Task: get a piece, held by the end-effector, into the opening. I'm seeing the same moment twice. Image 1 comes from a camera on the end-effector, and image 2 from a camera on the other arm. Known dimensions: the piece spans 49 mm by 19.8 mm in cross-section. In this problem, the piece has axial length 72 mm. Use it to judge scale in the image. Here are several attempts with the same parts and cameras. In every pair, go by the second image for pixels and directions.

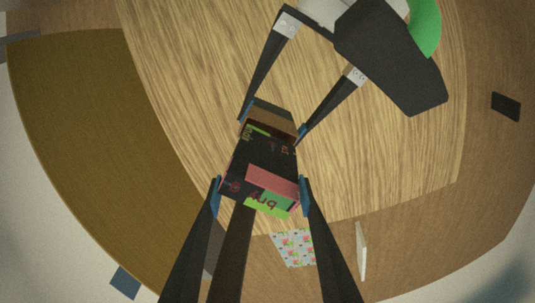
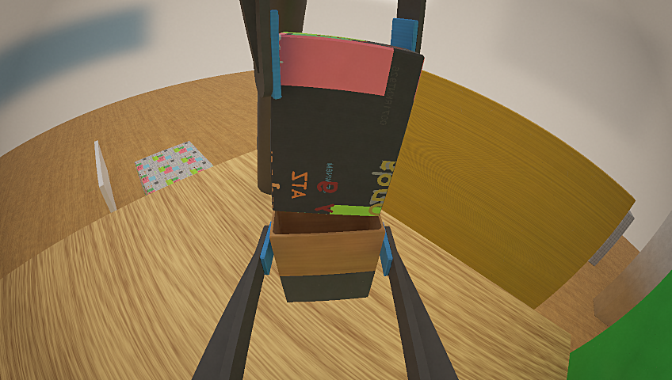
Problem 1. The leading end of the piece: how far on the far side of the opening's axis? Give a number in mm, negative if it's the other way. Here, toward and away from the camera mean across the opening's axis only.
3

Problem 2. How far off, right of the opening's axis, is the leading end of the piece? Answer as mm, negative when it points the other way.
0

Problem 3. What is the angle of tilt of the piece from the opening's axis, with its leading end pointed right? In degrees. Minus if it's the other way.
-5.8

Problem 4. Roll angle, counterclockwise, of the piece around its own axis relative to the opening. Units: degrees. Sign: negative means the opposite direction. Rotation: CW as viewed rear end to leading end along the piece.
-1.9

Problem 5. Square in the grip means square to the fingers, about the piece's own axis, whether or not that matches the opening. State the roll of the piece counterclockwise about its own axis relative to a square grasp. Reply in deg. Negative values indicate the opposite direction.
-26.3

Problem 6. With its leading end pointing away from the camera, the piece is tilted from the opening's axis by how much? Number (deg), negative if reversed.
-0.2
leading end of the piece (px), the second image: x=326, y=200
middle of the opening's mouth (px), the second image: x=326, y=215
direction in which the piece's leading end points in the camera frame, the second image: [-0.13, 0.78, 0.61]

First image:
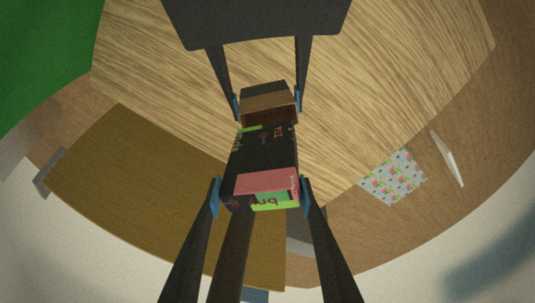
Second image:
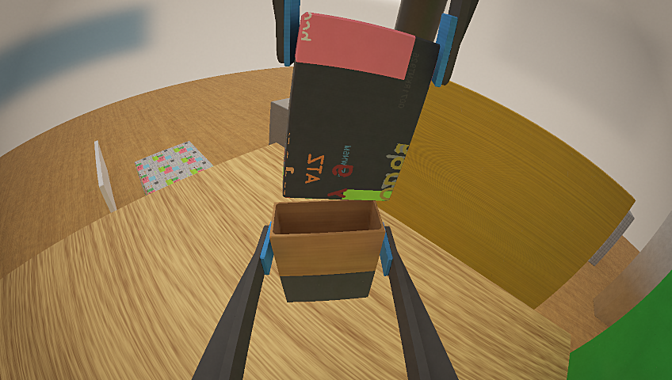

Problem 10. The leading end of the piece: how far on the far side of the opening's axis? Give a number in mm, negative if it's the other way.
6

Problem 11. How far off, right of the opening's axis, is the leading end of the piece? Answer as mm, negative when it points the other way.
4

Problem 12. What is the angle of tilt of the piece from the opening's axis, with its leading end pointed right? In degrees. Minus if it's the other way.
-8.7

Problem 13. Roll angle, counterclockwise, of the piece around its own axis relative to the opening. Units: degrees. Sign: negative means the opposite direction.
4.0

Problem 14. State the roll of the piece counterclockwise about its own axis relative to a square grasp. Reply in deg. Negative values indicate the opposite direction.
16.0

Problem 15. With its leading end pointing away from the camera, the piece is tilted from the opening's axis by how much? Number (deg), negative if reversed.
-1.4
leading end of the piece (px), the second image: x=335, y=187
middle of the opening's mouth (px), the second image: x=326, y=215
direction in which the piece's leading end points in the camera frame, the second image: [-0.18, 0.79, 0.59]

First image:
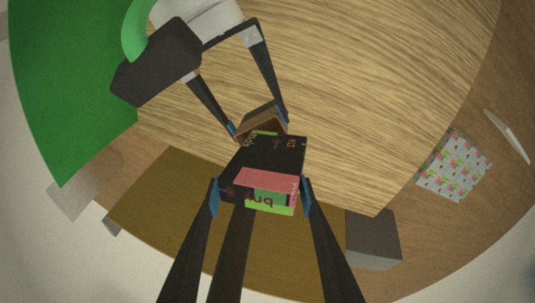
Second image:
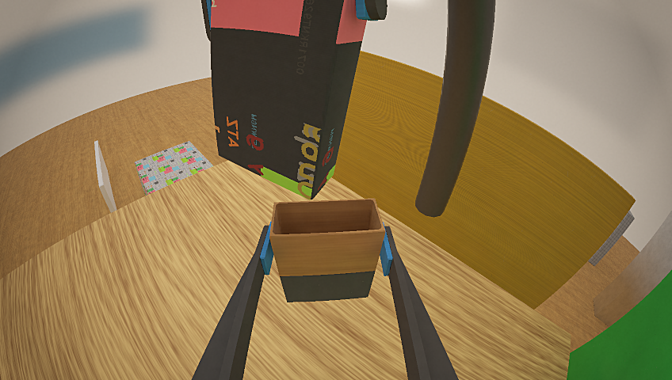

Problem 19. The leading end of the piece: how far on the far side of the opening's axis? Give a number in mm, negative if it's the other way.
5

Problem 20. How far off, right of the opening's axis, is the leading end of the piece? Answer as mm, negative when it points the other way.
-22

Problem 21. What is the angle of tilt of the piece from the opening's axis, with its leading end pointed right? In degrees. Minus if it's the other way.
-7.3

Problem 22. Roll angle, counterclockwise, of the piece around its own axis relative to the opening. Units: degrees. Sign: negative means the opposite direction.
-30.5

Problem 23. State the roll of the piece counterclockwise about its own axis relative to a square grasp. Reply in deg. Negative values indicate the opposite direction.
-0.1

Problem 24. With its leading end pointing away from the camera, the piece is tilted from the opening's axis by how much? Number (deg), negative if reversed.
5.3
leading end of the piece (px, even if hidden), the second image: x=273, y=164
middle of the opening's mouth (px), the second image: x=326, y=215
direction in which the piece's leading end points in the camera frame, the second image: [-0.17, 0.73, 0.66]

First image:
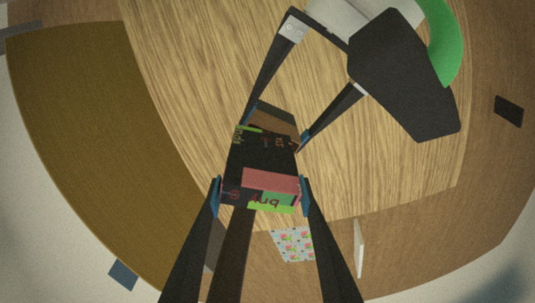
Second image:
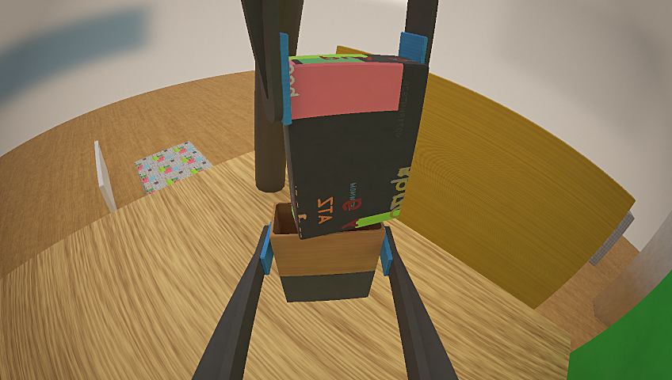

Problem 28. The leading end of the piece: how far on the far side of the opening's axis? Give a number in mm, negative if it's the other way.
1

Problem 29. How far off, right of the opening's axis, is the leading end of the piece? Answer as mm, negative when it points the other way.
9

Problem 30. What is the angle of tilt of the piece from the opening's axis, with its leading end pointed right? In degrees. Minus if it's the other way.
0.4

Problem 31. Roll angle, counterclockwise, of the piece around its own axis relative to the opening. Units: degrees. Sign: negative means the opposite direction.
12.2

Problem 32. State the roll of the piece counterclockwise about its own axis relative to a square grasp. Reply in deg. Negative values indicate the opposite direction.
-13.3

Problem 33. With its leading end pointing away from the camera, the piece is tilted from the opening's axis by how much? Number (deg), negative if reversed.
0.4
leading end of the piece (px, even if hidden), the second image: x=345, y=215
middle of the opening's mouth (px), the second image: x=326, y=215
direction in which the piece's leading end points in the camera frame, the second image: [-0.02, 0.78, 0.62]

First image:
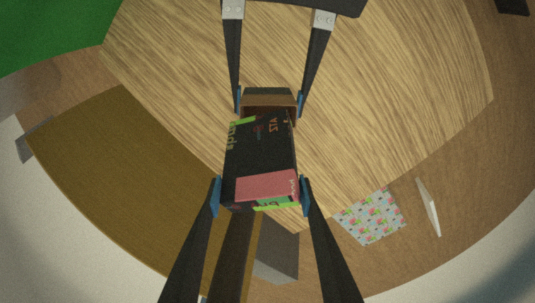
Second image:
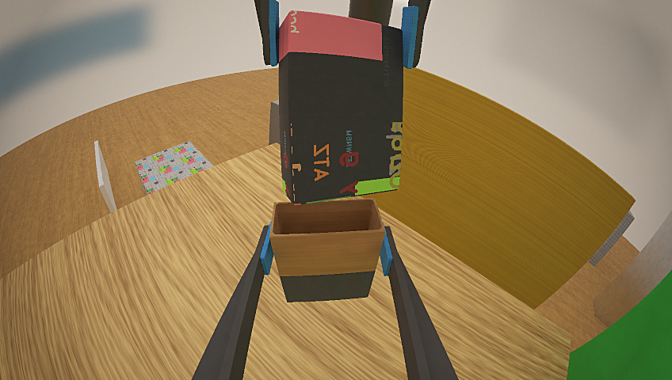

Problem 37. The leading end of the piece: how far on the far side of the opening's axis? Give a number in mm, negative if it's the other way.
-1

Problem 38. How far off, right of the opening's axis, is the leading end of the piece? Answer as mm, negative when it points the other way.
7

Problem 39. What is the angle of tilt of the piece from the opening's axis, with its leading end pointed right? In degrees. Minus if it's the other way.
1.9

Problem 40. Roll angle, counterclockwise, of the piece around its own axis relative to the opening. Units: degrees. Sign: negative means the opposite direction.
17.8

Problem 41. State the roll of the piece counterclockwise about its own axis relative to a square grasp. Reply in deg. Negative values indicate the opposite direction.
17.8

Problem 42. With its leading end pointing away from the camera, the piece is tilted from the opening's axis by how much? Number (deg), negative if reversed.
-20.6
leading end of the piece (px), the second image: x=341, y=190
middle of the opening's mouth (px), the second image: x=326, y=215
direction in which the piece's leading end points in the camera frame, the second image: [0.00, 0.95, 0.30]
